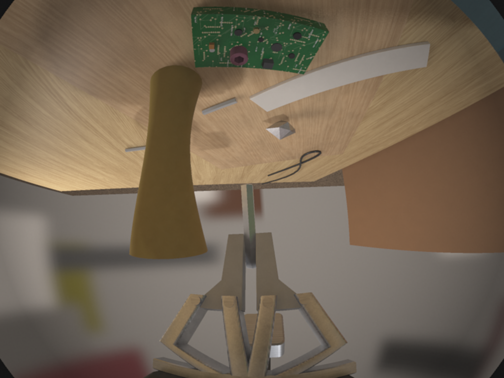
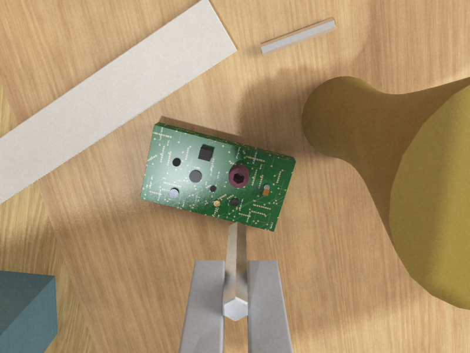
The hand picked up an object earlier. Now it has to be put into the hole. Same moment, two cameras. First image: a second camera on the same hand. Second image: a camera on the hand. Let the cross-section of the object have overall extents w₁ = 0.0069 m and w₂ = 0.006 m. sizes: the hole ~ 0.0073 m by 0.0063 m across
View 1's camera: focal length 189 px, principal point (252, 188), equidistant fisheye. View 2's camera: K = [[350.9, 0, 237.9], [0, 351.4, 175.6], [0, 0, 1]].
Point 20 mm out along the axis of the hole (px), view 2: (238, 188)
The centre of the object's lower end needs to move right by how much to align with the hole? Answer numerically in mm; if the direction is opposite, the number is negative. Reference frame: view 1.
-0.5
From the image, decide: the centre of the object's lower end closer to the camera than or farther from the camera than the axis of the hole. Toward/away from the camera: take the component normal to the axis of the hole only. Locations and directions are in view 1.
Farther
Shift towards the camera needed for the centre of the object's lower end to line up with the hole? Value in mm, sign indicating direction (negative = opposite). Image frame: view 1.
6.6
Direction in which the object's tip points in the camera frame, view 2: [0.01, -0.28, 0.96]
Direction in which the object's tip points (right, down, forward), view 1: [-0.07, -0.98, 0.16]
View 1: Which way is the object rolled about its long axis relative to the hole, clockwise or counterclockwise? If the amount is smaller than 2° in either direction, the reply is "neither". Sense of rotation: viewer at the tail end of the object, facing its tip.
Counterclockwise
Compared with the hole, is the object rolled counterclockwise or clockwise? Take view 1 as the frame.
Counterclockwise
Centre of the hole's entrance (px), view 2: (238, 178)
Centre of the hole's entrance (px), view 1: (239, 59)
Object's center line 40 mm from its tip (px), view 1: (251, 259)
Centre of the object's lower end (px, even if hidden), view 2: (237, 229)
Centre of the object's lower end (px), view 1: (246, 184)
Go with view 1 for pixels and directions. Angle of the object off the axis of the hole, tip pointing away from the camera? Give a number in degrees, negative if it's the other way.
0
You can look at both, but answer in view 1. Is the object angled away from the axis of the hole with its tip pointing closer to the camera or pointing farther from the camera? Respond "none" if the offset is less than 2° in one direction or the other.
none
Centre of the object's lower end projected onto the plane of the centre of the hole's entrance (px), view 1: (240, 66)
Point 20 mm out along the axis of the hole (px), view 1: (240, 79)
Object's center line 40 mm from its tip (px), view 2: (235, 299)
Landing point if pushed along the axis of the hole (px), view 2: (239, 167)
